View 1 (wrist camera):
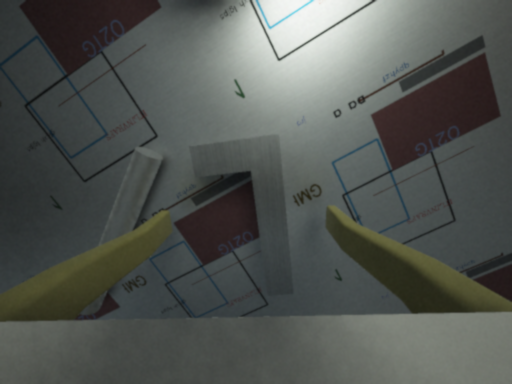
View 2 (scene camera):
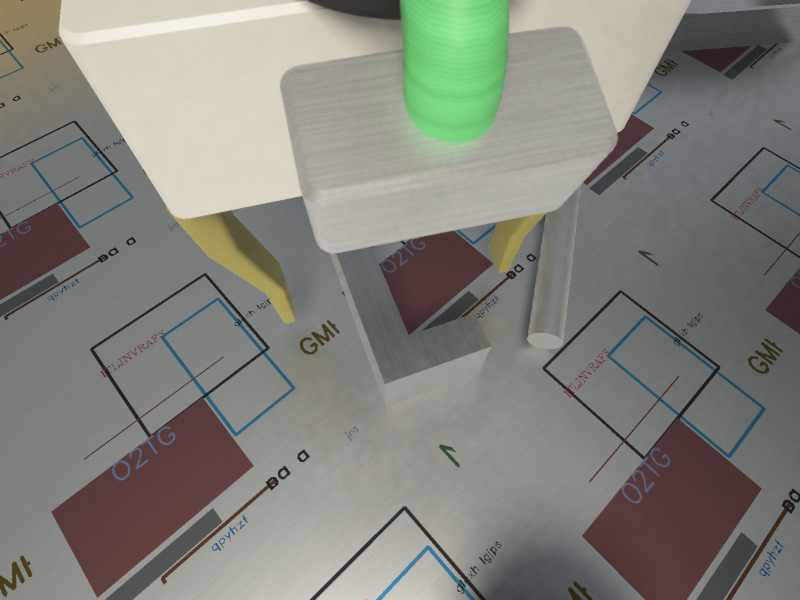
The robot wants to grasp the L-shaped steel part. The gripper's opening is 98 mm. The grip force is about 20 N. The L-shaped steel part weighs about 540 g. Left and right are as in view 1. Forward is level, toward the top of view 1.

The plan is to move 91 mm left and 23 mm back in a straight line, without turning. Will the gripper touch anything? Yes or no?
Yes
